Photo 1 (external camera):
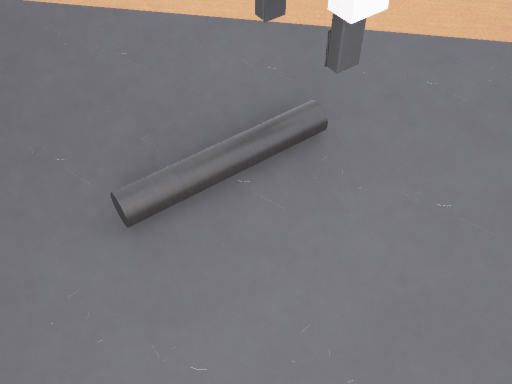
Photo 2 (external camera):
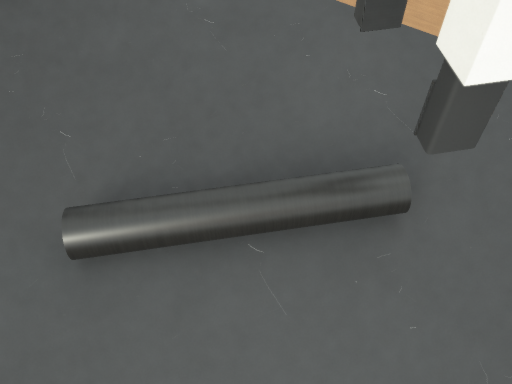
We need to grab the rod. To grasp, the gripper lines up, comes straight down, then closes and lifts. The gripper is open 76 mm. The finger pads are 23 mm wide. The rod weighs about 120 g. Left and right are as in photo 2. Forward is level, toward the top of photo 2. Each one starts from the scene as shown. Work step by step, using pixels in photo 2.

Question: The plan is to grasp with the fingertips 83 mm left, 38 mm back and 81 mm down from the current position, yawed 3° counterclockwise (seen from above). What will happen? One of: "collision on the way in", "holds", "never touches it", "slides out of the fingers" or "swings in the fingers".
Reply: Open fingertips: (229, 181) and (256, 290)
Their height above the table: 7 mm
Way in: clear.
The fingers overlap it by 22 mm from their tips.
Width at the pads: 29 mm
Once gripped, the pads press on it head-on.
Weight: about 120 g
Center of mass: (240, 210), 2 mm horizontally from the middle of where it's gripped
The pads can hold that.
Answer: holds

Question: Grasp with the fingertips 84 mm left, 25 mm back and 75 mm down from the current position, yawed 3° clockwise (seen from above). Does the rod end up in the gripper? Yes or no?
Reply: Open fingertips: (233, 158) and (246, 264)
Their height above the table: 12 mm
Way in: clear.
The fingers overlap it by 17 mm from their tips.
Width at the pads: 29 mm
Once gripped, the pads press on it head-on.
Weight: about 120 g
Center of mass: (240, 210), 0 mm horizontally from the middle of where it's gripped
The pads can hold that.
Answer: Yes

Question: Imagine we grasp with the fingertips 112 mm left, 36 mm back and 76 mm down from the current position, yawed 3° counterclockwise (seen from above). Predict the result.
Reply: Open fingertips: (181, 173) and (200, 282)
Their height above the table: 12 mm
Way in: clear.
The fingers overlap it by 18 mm from their tips.
Width at the pads: 30 mm
Once gripped, the pads press on it head-on.
Weight: about 120 g
Center of mass: (240, 210), 30 mm horizontally from the middle of where it's gripped
The pads can hold that.
Answer: It's held firmly, and lifts cleanly.
